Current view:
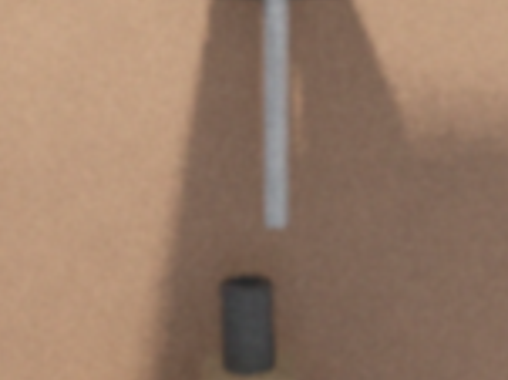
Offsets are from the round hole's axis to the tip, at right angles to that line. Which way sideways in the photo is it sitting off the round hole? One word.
right
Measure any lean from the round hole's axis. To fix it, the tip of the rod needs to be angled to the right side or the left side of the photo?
It needs to be angled to the right side.
